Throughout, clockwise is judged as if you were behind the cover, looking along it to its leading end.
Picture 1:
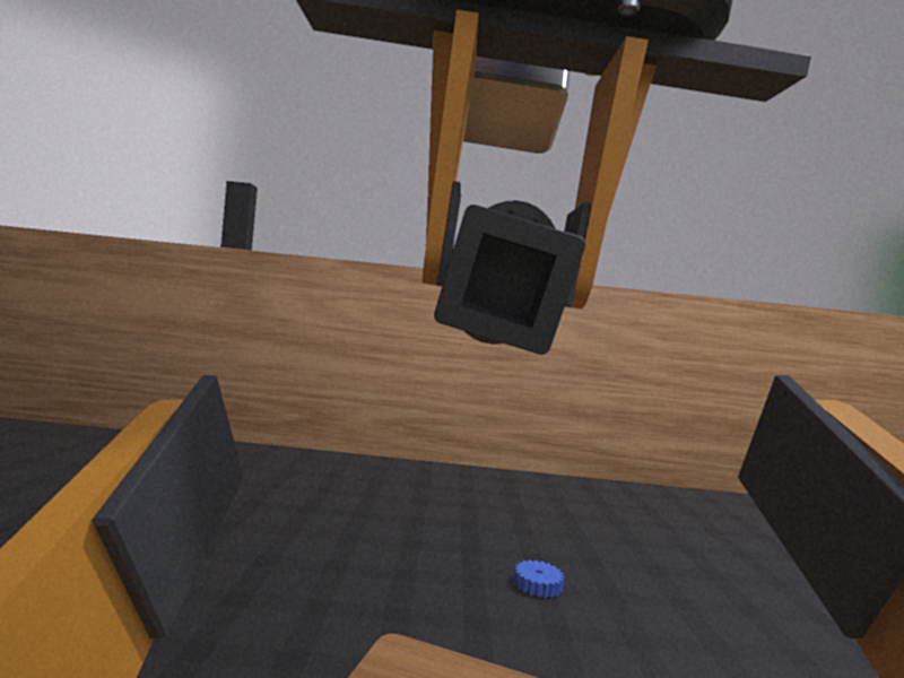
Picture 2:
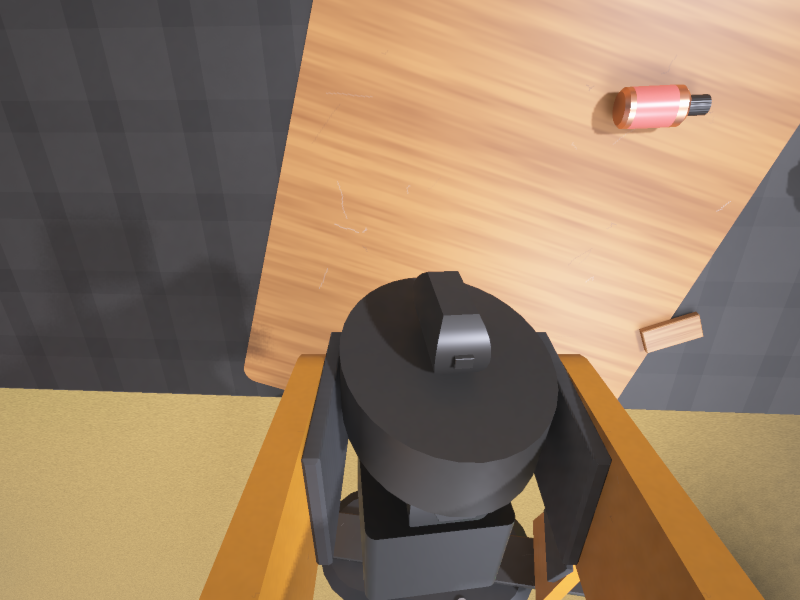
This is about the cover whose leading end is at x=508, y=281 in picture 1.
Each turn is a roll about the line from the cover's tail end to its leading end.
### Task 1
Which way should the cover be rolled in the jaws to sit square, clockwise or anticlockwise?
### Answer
clockwise
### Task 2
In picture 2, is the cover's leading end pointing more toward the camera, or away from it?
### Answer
away
